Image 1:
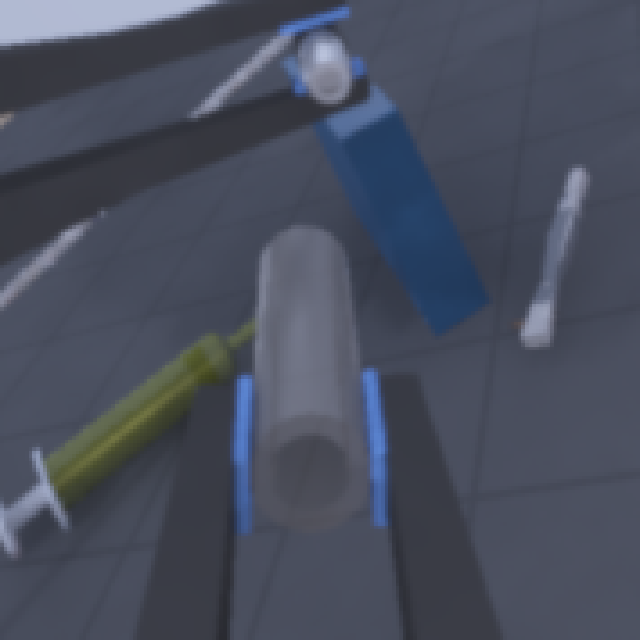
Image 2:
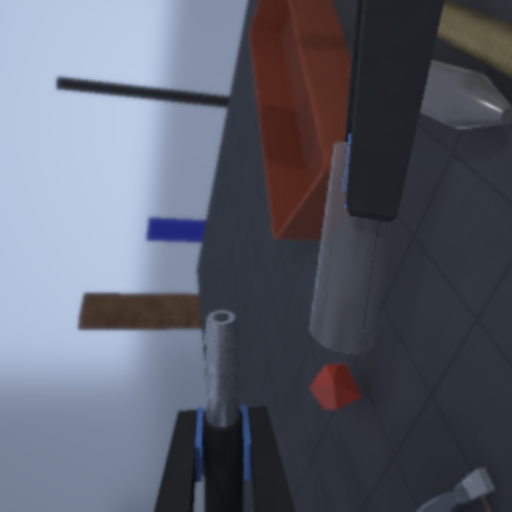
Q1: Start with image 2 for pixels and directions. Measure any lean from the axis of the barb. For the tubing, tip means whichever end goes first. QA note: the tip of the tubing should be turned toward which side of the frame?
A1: Right
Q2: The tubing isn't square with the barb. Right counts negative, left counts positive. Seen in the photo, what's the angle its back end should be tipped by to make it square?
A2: 7°
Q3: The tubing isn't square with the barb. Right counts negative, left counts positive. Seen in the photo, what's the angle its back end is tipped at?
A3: -7°
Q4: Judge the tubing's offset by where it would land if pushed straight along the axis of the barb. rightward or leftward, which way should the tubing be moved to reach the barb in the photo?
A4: leftward
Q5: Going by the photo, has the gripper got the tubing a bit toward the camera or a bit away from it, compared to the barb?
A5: A bit toward the camera, 9.7 mm.
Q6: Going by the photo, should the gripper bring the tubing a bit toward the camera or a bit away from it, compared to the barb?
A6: A bit away from the camera, 9.7 mm.
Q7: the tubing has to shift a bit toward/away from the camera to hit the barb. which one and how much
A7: away, 9.7 mm
